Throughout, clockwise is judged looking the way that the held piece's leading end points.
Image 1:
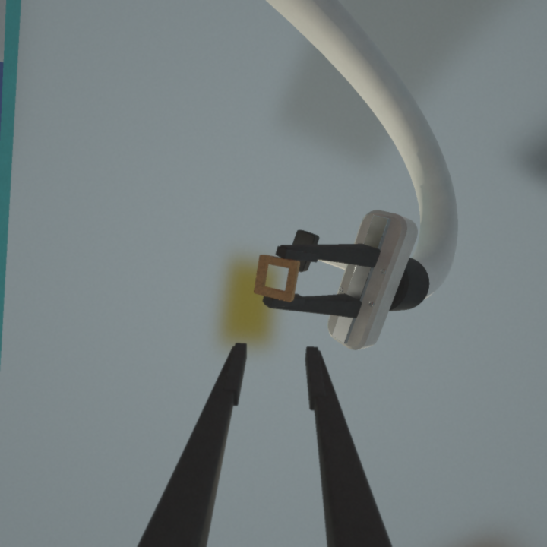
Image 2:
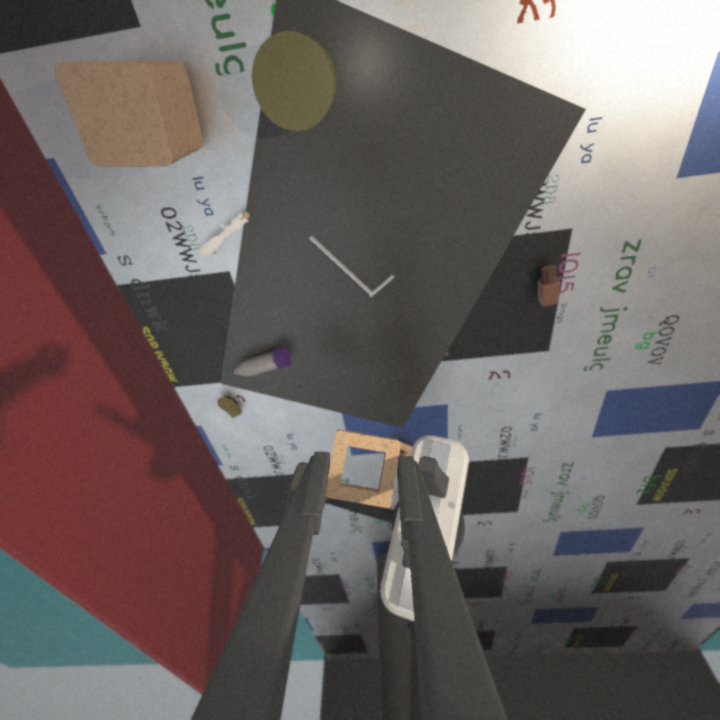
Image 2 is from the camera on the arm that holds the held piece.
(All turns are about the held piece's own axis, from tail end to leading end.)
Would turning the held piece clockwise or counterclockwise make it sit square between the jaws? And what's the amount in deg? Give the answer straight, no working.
Counterclockwise, 7°

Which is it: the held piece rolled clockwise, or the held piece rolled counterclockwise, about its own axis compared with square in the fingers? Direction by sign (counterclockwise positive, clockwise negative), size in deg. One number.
-7
